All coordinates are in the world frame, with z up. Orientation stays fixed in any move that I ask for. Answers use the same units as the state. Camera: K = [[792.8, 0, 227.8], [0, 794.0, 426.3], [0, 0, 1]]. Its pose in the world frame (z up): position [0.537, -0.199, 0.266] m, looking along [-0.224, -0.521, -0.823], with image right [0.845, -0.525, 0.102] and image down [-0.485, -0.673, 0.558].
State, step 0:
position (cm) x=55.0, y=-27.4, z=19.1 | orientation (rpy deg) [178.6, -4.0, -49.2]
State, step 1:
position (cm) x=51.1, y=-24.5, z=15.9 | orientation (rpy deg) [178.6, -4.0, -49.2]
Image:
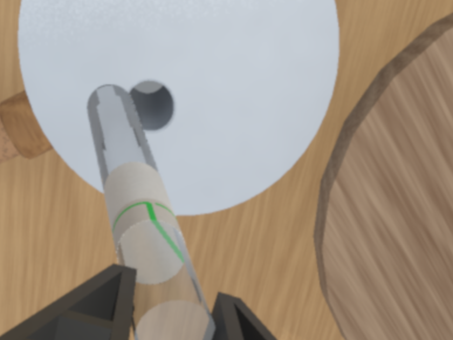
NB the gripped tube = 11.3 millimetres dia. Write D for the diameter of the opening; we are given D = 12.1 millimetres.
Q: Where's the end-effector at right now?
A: x=51.1, y=-24.5, z=15.9

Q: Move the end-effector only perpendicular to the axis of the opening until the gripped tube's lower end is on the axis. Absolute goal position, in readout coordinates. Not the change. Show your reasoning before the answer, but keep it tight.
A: Now at x=51.1, y=-24.5, z=15.9
Move by x=0.7, y=-0.7, z=0.0
x: 51.1 + 0.7 = 51.8
y: -24.5 - 0.7 = -25.2
z: 15.9 + 0.0 = 15.9
=> x=51.8, y=-25.2, z=15.9

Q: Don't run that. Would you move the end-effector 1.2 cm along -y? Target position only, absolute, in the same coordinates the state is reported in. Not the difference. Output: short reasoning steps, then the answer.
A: Now at x=51.1, y=-24.5, z=15.9
Move by x=0.0, y=-1.2, z=0.0
x: 51.1 + 0.0 = 51.1
y: -24.5 - 1.2 = -25.7
z: 15.9 + 0.0 = 15.9
=> x=51.1, y=-25.7, z=15.9

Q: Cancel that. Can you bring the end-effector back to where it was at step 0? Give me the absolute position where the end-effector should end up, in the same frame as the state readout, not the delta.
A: x=55.0, y=-27.4, z=19.1
